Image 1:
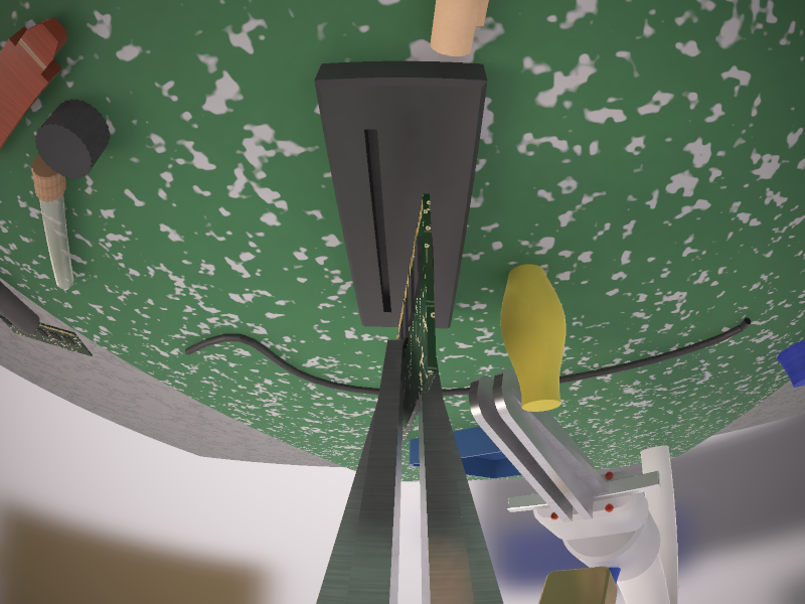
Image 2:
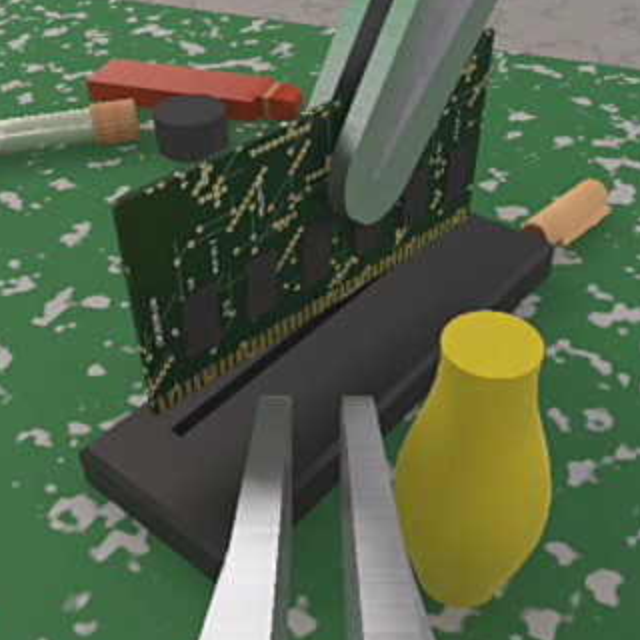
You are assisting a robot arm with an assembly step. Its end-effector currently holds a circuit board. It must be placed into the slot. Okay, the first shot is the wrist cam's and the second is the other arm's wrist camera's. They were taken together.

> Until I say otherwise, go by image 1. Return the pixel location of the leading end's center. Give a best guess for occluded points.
[407, 292]

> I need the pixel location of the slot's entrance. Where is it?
[381, 243]

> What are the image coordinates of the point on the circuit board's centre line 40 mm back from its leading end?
[407, 411]

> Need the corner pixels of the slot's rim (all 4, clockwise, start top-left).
[364, 131], [377, 131], [391, 311], [383, 311]

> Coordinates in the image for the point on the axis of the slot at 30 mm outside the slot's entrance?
[374, 323]

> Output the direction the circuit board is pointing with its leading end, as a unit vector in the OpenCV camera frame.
[0.01, -0.86, 0.52]

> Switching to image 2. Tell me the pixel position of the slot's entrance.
[321, 317]

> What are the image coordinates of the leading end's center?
[329, 303]

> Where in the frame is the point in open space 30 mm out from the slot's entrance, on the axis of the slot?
[318, 206]

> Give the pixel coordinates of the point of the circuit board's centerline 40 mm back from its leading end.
[332, 131]

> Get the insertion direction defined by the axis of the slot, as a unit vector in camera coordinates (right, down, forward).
[0.04, 0.76, 0.64]

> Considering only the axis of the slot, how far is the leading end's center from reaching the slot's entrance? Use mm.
13.7 mm

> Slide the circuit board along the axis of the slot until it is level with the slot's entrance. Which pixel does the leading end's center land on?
[330, 352]

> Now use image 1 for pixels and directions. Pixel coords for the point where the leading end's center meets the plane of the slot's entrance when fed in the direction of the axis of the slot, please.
[408, 258]

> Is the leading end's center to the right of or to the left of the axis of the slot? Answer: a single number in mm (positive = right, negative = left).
9.6

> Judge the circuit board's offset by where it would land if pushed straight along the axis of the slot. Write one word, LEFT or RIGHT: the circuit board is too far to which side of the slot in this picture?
RIGHT

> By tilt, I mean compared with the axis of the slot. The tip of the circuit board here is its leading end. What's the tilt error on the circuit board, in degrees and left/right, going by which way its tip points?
2° left

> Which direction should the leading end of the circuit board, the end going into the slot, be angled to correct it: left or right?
right

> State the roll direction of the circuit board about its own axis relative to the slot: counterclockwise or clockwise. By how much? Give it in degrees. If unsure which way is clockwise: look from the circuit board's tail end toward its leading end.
clockwise, 6 degrees

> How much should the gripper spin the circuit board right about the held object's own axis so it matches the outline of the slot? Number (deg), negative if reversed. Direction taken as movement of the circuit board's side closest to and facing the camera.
-6

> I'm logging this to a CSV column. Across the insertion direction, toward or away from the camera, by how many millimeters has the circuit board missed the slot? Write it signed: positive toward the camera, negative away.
-7.3

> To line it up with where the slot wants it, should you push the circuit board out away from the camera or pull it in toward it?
Pull in

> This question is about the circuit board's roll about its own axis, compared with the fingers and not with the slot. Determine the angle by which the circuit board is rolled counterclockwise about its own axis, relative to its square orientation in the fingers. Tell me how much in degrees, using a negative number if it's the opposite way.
-6

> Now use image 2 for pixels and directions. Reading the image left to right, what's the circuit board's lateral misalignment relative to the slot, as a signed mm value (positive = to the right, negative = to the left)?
+1.8 mm
